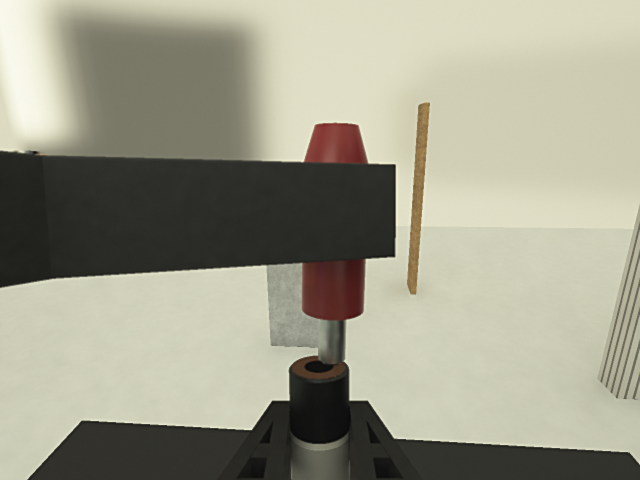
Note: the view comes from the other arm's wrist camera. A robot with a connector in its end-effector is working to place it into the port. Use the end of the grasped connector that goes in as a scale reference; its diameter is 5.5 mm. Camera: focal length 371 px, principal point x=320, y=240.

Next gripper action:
Swing the connector's back end 5 degrees away from the camera, pivoting on its leading end. Move the connector 2.5 mm left and 1.8 mm towards the camera. Then guide it straight in.
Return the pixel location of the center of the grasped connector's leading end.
x=331, y=360
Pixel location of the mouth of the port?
x=318, y=366
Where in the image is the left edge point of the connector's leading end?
x=321, y=360
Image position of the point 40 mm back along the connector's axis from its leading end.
x=336, y=155
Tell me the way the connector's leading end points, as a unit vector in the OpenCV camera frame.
[-0.01, 0.98, 0.18]
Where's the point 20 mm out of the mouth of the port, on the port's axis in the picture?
x=317, y=264
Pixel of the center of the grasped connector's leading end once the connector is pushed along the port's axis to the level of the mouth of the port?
x=331, y=362
